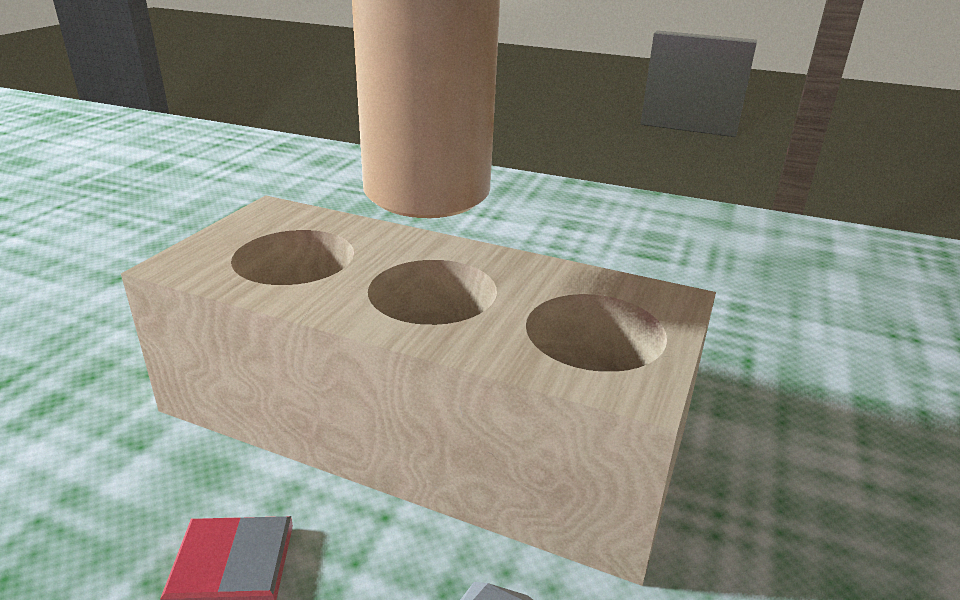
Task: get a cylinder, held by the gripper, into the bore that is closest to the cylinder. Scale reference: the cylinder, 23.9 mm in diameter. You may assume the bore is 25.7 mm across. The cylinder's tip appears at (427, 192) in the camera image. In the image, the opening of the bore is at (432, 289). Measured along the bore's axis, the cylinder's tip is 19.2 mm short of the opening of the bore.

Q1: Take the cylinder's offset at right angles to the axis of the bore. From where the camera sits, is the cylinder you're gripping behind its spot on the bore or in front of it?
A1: Behind

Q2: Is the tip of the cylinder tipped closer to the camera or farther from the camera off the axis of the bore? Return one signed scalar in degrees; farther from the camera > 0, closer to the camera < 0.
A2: 3

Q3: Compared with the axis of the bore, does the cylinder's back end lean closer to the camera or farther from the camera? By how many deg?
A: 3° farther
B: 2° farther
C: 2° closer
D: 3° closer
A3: D

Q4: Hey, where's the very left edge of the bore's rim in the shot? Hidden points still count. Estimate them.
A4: (367, 290)

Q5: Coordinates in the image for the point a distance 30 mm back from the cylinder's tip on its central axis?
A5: (426, 27)

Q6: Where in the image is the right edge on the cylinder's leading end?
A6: (482, 192)

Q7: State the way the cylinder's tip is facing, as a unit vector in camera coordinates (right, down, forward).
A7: [-0.04, 0.83, 0.56]

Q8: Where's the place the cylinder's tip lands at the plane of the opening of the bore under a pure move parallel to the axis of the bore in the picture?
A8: (428, 280)

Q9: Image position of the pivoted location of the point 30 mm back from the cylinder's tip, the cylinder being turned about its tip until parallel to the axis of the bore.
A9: (424, 25)

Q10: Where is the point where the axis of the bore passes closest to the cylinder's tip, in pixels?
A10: (431, 200)
